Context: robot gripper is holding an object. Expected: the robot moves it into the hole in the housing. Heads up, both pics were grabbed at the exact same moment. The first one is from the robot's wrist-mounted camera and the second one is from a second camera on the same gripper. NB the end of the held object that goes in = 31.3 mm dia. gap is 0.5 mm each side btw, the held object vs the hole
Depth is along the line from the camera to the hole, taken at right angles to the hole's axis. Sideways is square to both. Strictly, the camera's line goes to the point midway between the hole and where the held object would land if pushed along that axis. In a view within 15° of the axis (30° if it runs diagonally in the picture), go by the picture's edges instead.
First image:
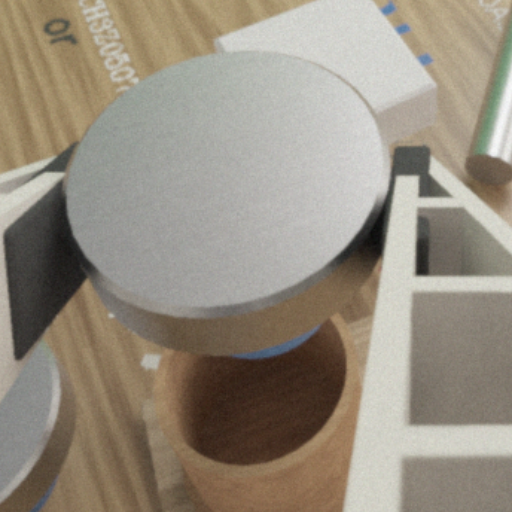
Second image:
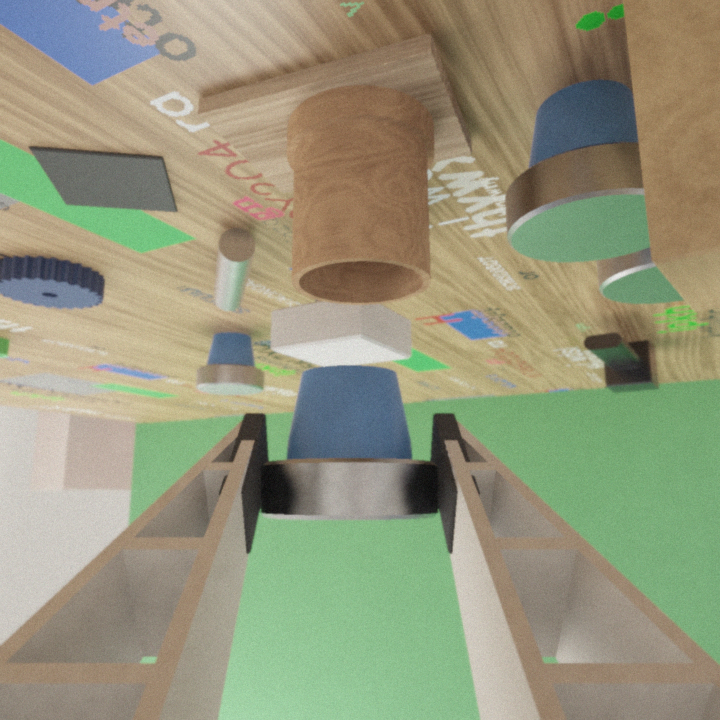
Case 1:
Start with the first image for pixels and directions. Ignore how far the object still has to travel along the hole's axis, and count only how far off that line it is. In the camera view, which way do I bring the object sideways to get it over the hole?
To the left

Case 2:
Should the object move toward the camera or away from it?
toward

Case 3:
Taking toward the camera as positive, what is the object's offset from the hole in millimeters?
-4 mm
